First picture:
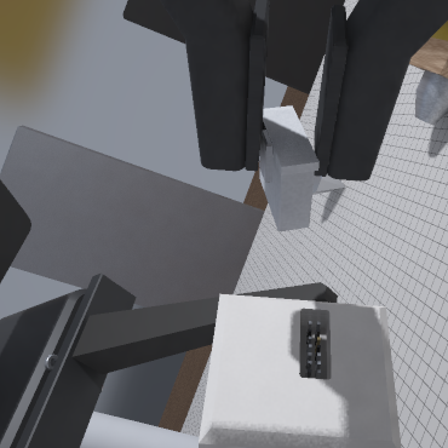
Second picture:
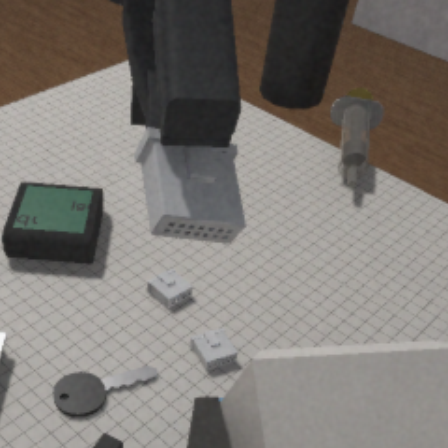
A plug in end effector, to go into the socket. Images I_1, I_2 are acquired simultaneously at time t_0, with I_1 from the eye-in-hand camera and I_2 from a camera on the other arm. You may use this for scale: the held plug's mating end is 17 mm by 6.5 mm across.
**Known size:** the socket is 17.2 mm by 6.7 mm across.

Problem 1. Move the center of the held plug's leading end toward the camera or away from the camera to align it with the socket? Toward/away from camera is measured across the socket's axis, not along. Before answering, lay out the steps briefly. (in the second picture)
The second picture: leading end at (199, 231), socket at (282, 386)
The first picture: leading end at (283, 201), socket at (315, 342)
Let g be the gap along the axis, d the offset away from the second picture's camera, and s the offset to the right in the second picture
s ≈ -11.0 mm
In the second picture it looks 30.6 mm out along the axis: 0.96 g - 0.27 d - 0.01 s = 30.6
In the first picture it looks -11.9 mm across the axis (right is positive): 0.99 d - 0.14 s = -11.9
Solving: g = 27.9 mm, d = -13.6 mm
Final answer: away
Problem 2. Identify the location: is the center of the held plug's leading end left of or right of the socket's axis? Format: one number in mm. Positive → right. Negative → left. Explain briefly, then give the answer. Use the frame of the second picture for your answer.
Leading end at (199, 231), socket at (282, 386)
Gap along the axis ≈ 27.8 mm
Pushed straight in, it lands at (218, 374)
Its miss has a component of 61.8 px left
Scale that way ≈ 5.61 px/mm
Offset = 61.8 / 5.61 = 11.0 mm
Final answer: -11.0
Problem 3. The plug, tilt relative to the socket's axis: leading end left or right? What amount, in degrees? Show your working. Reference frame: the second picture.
Leading end at (199, 231)
10 mm back along its center line: (191, 183)
If it were straight, that would be at (192, 184)
The difference has a component of 1.2 px left
At about 5.36 px/mm, that's 1.2 / 5.36 = 0.2 mm
Its back end leans asin(0.2 / 10) = 1° that way, so its leading end points right
Final answer: 1° right
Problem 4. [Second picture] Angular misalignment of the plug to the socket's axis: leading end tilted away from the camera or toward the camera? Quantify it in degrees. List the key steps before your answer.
Leading end at (199, 231)
10 mm back along its center line: (191, 183)
If it were straight, that would be at (192, 184)
The difference has a component of 1.4 px toward the camera
At about 3.44 px/mm, that's 1.4 / 3.44 = 0.4 mm
Its back end leans asin(0.4 / 10) = 2° that way, so its leading end points away from the camera
Final answer: 2° away
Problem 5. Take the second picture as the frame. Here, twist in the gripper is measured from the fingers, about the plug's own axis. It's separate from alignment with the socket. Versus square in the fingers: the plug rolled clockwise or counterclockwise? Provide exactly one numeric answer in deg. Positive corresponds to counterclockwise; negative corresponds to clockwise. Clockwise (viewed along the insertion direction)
+17
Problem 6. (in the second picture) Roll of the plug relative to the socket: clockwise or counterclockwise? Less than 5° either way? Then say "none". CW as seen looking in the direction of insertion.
counterclockwise
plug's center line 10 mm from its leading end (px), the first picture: (285, 164)
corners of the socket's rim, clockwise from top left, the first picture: (300, 308), (329, 310), (331, 379), (299, 377)
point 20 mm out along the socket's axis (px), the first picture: (326, 285)
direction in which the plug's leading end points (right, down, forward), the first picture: [-0.04, 0.78, 0.62]
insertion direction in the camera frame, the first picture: [-0.07, 0.76, 0.65]
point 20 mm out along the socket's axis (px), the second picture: (267, 291)
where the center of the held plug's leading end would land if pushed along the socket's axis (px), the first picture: (274, 284)
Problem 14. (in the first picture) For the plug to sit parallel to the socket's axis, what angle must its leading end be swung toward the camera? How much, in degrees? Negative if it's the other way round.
-2
